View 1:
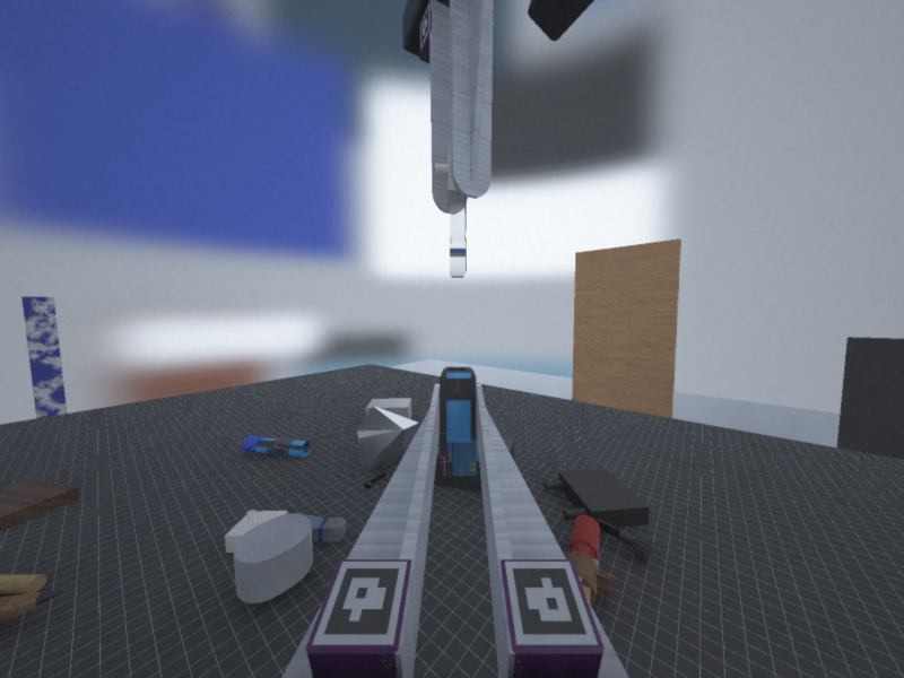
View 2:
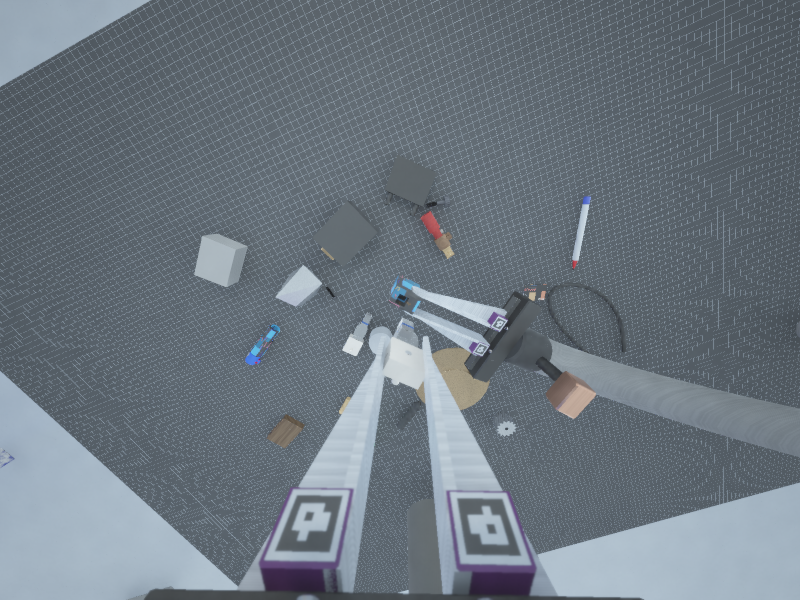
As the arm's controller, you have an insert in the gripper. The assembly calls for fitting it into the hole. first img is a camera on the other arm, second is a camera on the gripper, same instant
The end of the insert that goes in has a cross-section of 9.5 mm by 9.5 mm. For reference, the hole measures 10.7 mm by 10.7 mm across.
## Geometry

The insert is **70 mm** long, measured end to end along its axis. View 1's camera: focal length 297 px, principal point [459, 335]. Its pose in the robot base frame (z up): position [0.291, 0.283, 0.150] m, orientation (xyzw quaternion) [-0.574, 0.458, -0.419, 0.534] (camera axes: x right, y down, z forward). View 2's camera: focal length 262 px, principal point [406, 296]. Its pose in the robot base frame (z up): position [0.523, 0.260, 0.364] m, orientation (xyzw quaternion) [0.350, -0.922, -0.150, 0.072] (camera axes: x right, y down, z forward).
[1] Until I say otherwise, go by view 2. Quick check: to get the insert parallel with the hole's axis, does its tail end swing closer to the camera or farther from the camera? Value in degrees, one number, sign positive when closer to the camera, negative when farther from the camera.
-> 0
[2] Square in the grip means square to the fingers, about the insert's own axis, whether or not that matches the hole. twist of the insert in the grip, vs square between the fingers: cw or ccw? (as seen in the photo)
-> cw
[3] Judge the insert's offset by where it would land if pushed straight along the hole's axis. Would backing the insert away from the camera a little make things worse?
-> Yes
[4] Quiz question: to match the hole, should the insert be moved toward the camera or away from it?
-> Toward it
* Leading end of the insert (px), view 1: [457, 276]
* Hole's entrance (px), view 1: [457, 368]
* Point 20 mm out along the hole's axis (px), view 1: [457, 335]
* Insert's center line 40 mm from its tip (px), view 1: [457, 206]
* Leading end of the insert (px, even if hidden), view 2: [405, 323]
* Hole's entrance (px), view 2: [401, 300]
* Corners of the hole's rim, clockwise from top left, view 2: [399, 293], [409, 298], [404, 307], [394, 302]
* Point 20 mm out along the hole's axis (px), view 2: [401, 307]
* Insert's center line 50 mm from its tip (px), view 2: [404, 355]
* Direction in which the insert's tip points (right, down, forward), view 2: [0.01, -0.30, 0.95]
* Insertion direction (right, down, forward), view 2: [0.01, -0.30, 0.95]
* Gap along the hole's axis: 0.0541 m
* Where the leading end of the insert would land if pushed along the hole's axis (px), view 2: [405, 302]
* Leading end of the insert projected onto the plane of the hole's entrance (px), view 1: [457, 370]
